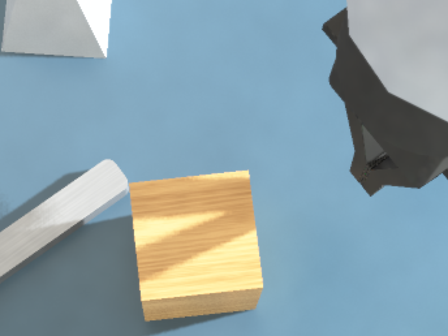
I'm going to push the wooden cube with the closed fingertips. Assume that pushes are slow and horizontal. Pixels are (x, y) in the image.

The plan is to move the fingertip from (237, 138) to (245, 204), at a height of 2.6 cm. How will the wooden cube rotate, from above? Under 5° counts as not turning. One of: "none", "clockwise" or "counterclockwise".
clockwise
